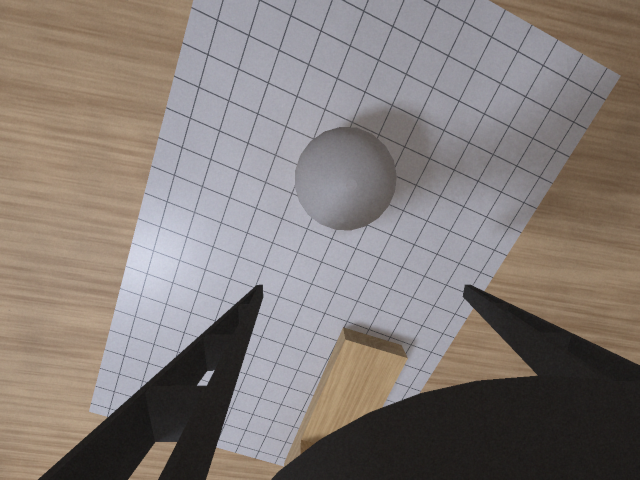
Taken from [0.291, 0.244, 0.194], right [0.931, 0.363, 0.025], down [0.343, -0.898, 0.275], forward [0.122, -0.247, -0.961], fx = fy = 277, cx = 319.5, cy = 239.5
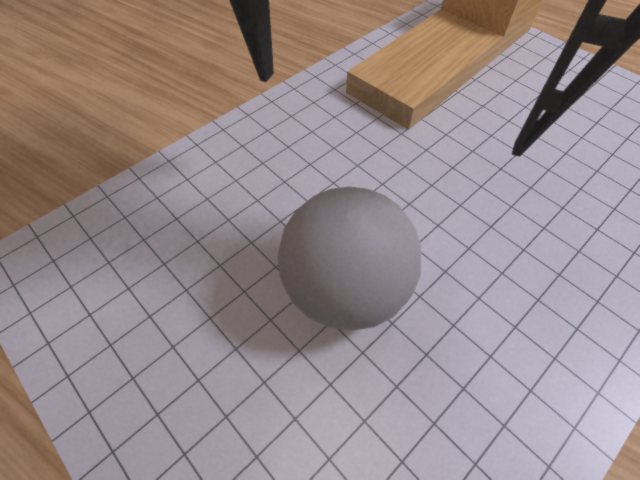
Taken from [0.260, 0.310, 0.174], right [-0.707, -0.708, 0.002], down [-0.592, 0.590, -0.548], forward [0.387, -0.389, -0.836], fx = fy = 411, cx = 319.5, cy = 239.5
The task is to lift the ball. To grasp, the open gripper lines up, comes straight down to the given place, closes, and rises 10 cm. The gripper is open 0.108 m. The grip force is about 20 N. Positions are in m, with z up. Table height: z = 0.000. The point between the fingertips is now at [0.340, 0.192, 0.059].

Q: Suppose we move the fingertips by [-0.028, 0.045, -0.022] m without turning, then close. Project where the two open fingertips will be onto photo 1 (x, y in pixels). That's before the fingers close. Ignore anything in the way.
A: [246, 187] and [438, 189]

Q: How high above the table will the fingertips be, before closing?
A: 0.037 m

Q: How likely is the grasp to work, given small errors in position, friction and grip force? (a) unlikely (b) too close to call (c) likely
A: b
